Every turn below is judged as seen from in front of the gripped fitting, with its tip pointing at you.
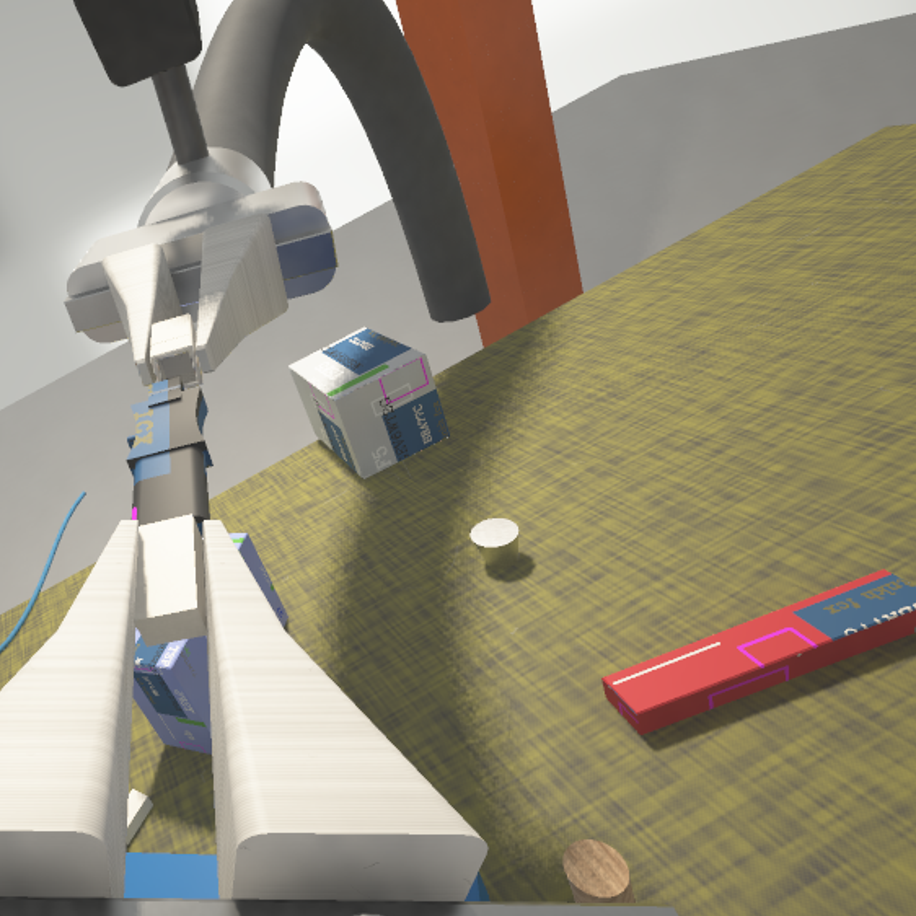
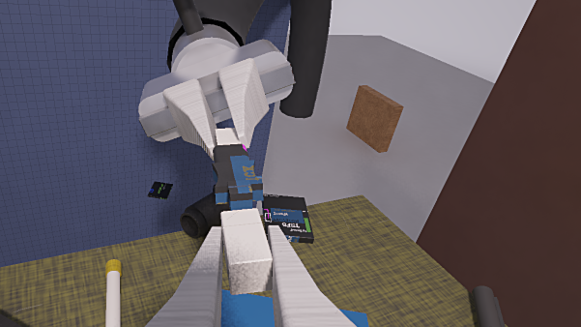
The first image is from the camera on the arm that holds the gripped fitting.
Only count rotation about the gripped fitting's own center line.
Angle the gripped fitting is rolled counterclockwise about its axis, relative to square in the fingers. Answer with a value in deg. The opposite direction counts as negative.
-17
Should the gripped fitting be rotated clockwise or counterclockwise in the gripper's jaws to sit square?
counterclockwise
